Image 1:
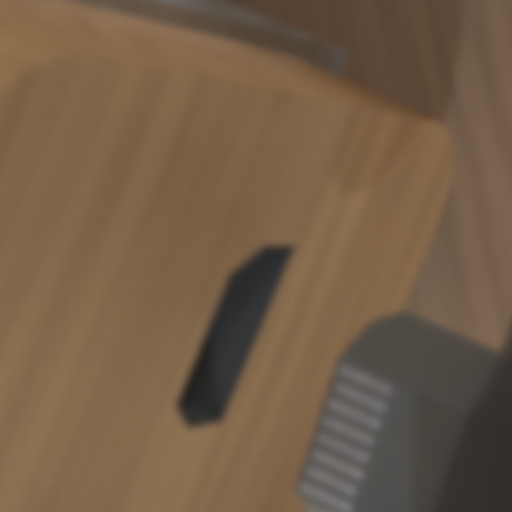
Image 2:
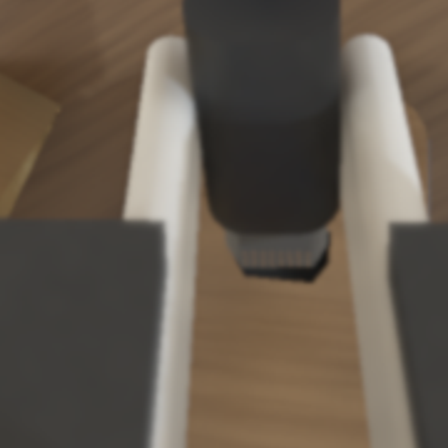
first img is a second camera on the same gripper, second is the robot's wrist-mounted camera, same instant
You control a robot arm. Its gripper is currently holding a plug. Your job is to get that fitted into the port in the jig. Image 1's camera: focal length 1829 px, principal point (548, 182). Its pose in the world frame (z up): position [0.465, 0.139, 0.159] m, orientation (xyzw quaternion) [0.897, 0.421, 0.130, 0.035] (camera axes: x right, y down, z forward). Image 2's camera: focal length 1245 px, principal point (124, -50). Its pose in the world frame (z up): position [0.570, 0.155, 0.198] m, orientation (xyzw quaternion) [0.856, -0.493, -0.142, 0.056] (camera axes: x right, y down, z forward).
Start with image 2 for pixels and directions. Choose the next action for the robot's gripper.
Tilt the plug's back end 2° right, pivoting on its tip. Turn it 6° clockwise, as seen from its back end. Shift the plug 1 mm right and 5 mm farther from the camera. Then slide it straight in.
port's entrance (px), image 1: (231, 337)
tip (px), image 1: (343, 412)
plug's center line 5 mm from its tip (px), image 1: (411, 443)
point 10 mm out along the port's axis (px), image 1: (355, 400)
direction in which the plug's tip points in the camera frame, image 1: [-0.89, -0.36, 0.27]
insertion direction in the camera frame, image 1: [-0.88, -0.40, 0.27]
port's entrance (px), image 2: (280, 253)
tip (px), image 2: (276, 240)
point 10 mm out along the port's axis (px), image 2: (281, 213)
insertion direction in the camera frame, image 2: [0.08, 0.71, 0.69]
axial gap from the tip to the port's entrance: 11 mm
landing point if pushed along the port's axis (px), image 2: (276, 285)
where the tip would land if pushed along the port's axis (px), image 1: (197, 337)
